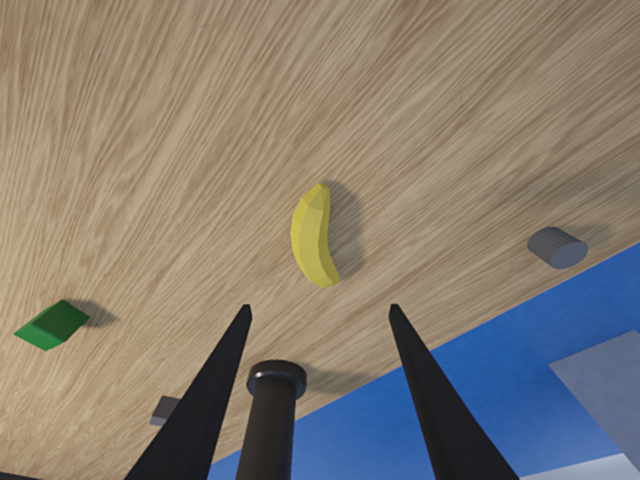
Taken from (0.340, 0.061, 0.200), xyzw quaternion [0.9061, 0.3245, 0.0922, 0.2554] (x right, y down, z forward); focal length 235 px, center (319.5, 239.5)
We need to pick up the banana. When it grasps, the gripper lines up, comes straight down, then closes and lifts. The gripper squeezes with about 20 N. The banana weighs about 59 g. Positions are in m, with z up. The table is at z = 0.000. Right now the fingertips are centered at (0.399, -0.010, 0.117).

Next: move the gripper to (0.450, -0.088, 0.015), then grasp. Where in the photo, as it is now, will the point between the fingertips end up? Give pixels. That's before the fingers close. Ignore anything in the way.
(310, 296)

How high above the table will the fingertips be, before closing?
0.015 m

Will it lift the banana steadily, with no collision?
No.
